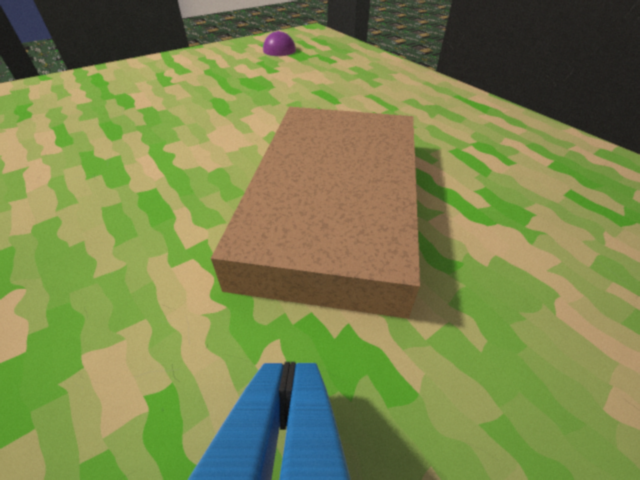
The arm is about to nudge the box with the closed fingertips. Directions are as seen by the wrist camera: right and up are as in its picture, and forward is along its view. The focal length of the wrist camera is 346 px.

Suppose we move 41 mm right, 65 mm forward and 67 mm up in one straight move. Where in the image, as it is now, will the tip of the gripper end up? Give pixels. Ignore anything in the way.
(377, 205)

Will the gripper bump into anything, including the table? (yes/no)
yes
